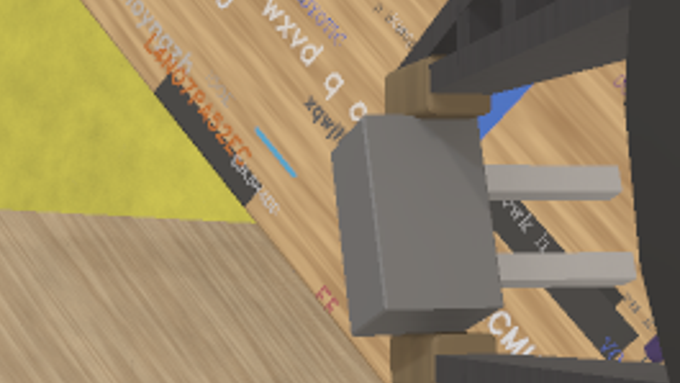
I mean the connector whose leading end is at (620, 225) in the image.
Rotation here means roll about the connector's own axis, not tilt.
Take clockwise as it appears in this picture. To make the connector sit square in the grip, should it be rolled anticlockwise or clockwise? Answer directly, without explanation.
Clockwise
